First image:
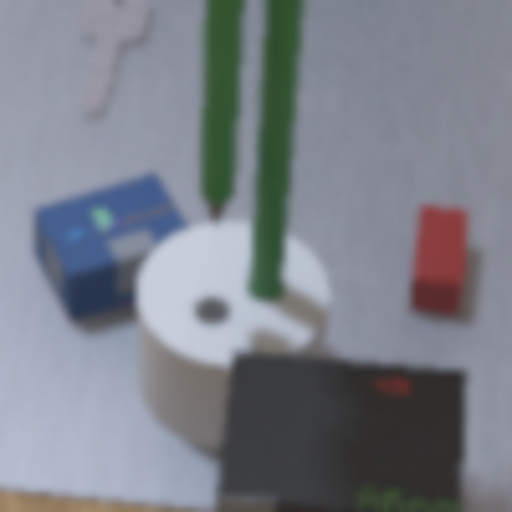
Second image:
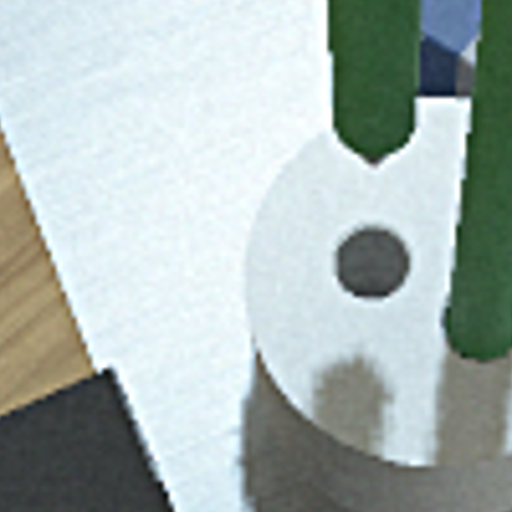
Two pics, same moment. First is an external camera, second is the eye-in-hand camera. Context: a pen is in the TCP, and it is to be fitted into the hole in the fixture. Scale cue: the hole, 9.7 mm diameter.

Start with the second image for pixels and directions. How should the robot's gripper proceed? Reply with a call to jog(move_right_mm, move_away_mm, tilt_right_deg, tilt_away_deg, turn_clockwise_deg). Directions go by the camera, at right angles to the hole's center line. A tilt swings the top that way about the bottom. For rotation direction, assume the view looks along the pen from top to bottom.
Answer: jog(-0.3, -0.1, 0, 0, 0)
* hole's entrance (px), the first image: [212, 310]
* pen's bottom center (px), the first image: [215, 225]
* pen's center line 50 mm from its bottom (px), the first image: [221, 76]
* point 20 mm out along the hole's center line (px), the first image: [214, 257]
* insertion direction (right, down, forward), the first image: [0.03, 0.66, 0.75]
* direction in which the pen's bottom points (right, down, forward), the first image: [0.03, 0.66, 0.75]
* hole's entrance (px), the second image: [371, 261]
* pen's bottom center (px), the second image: [374, 164]
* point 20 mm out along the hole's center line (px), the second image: [371, 202]
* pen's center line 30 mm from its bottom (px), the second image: [374, 41]
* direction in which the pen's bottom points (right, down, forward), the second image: [-0.01, 0.49, 0.87]
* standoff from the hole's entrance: 31.1 mm
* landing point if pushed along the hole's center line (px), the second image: [374, 261]
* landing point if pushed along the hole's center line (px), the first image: [212, 309]
